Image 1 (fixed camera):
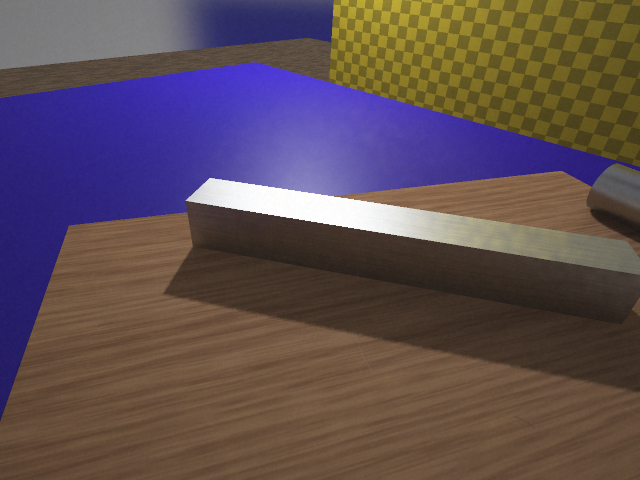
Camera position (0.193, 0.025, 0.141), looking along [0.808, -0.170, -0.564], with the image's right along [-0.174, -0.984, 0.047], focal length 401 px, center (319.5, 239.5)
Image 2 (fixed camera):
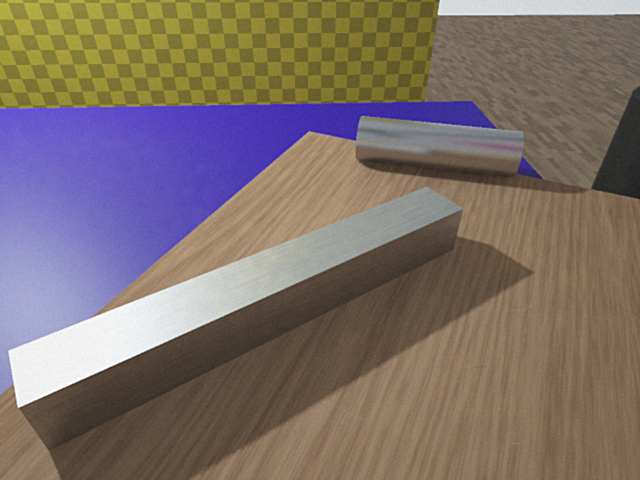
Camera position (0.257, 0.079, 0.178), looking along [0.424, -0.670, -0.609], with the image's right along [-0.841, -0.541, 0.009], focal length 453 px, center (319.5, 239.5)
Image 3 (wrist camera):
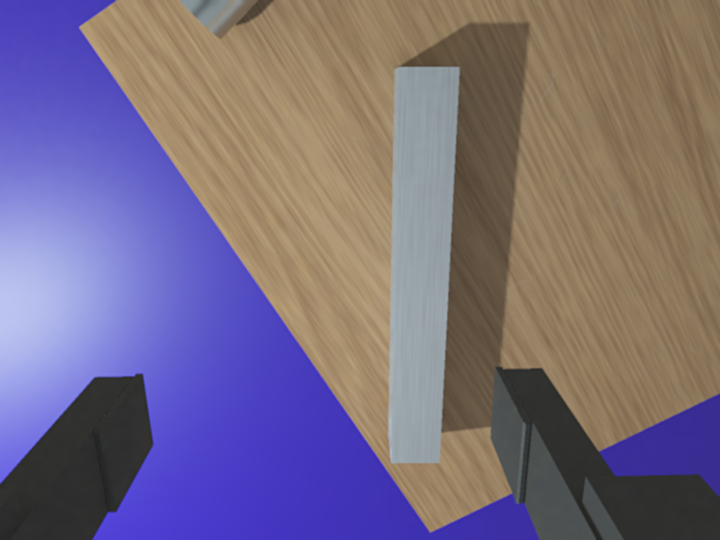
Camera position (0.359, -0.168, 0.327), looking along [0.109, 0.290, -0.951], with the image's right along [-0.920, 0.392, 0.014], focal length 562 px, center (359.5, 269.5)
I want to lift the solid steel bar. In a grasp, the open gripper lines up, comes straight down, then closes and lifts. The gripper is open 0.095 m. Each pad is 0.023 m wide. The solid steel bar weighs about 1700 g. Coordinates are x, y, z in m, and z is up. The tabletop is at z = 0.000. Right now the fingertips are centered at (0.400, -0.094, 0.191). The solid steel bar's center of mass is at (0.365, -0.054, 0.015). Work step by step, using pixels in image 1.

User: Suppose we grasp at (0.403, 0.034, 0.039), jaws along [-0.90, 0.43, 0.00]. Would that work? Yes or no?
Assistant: Open fingertips: (187, 223) and (263, 151)
Their height above the table: 0.039 m
Way in: clear.
Between the pads: nothing. They close 0.008 m short of it.
Answer: No
